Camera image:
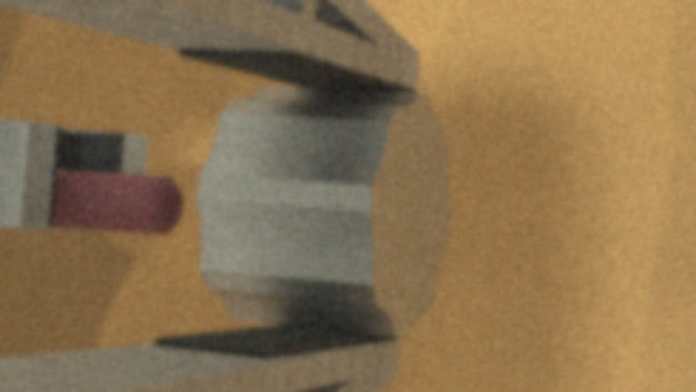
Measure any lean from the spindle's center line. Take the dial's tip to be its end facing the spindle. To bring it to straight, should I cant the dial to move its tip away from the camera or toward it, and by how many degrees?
Tip away from the camera, 3°

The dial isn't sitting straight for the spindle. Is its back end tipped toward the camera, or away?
Away

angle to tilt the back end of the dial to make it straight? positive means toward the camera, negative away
+3°

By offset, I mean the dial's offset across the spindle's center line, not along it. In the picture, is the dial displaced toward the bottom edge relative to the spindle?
No

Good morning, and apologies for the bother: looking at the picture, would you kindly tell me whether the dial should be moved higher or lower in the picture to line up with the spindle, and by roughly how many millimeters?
Lower, by 1 mm

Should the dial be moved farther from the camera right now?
No
